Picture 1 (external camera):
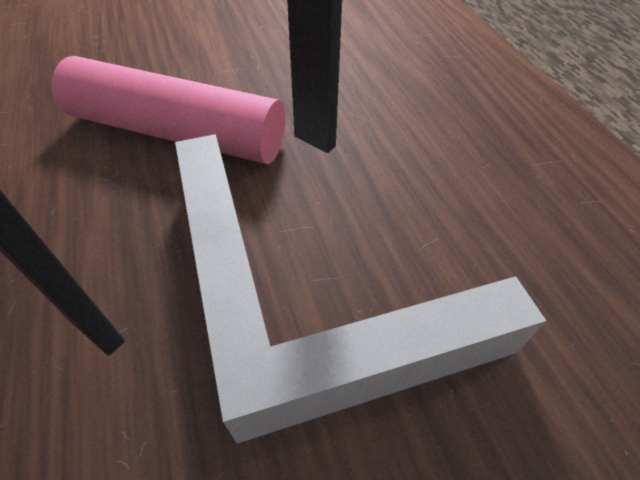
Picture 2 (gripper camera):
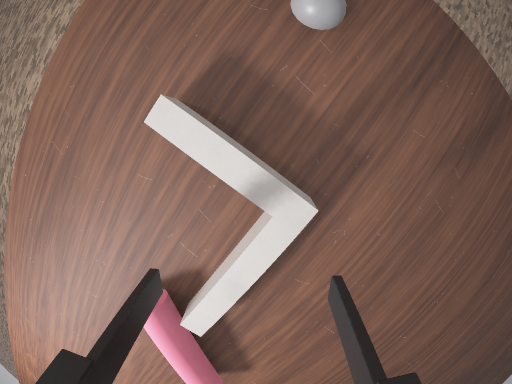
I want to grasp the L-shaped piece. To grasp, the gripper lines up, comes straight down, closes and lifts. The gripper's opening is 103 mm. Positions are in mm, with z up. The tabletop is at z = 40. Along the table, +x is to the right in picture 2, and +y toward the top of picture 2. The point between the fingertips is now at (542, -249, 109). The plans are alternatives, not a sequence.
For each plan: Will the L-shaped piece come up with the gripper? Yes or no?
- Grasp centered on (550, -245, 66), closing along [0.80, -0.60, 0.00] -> Yes
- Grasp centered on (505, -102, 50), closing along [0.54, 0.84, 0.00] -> No
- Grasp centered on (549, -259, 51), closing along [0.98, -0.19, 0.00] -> Yes
